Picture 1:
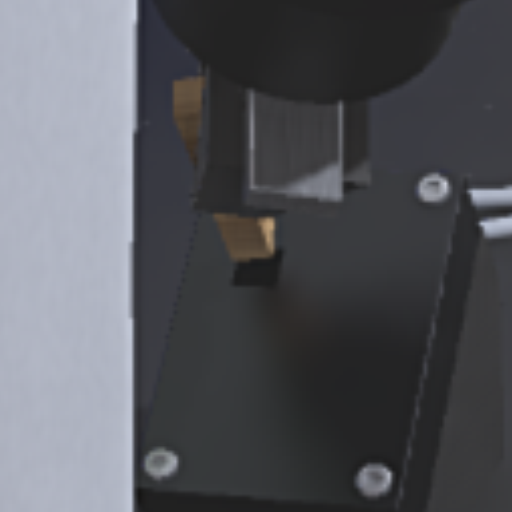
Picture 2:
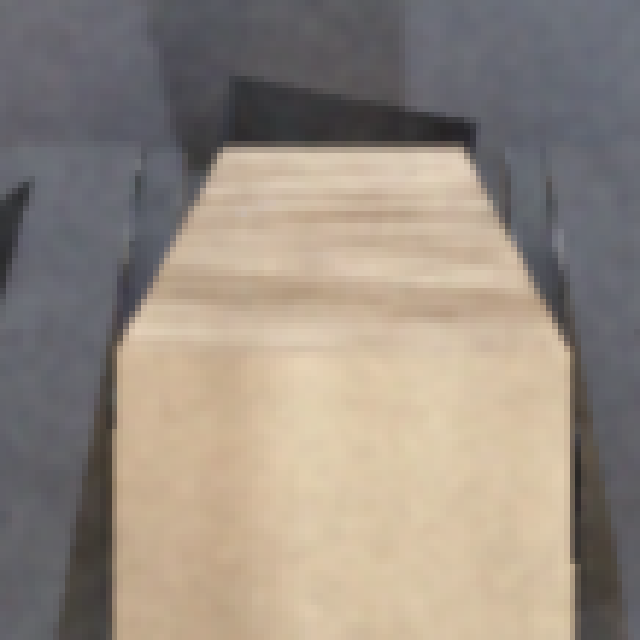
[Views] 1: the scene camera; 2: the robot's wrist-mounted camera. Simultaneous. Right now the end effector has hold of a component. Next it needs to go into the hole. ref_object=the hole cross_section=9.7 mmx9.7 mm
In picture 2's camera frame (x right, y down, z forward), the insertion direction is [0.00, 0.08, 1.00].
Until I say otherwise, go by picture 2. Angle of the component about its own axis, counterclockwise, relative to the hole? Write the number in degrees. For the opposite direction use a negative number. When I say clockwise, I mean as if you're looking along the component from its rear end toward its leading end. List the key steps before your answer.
Across its leading end, its midline runs from x=222, y=272 to x=463, y=272
Matched to the hole, that would run from x=225, y=249 to x=461, y=295
So it's rolled about 11° counterclockwise
Answer: 11
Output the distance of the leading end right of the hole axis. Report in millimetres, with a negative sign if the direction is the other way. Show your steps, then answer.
Leading end at x=343, y=272, hole at x=331, y=223
Gap along the axis ≈ 8.8 mm
Pushed straight in, it lands at x=343, y=246
Its miss has a component of 12.0 px right
Scale that way ≈ 26.28 px/mm
Offset = 12.0 / 26.28 = 0.5 mm
Answer: 0.5
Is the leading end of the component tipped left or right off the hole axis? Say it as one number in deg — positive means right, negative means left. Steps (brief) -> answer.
Leading end at x=343, y=272
50 mm back along its center line: x=343, y=566
If it were straight, that would be at x=343, y=566
The difference has a component of 0.0 px left
At about 52.3 px/mm, that's 0.0 / 52.3 = 0.0 mm
Its rear end leans asin(0.0 / 50) = 0° that way
Answer: 0
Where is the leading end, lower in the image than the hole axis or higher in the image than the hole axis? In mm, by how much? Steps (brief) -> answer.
Leading end at x=343, y=272, hole at x=331, y=223
Gap along the axis ≈ 8.8 mm
Pushed straight in, it lands at x=343, y=246
Its miss has a component of 22.9 px down in the image
Scale that way ≈ 26.59 px/mm
Offset = 22.9 / 26.59 = 0.9 mm
Answer: 0.9 mm lower
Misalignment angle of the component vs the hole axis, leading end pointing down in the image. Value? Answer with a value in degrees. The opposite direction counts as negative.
0
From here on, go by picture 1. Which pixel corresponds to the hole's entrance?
x=258, y=267
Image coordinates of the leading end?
x=252, y=241
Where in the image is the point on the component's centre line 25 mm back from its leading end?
x=225, y=173
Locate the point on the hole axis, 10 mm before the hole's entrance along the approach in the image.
x=247, y=240
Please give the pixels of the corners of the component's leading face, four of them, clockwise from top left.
x=233, y=227, x=273, y=222, x=272, y=256, x=232, y=261
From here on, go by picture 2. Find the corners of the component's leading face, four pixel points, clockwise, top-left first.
x=223, y=151, x=462, y=151, x=463, y=394, x=222, y=394
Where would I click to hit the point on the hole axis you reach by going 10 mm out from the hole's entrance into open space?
x=329, y=251
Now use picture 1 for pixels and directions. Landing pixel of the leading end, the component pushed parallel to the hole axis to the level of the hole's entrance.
x=262, y=264
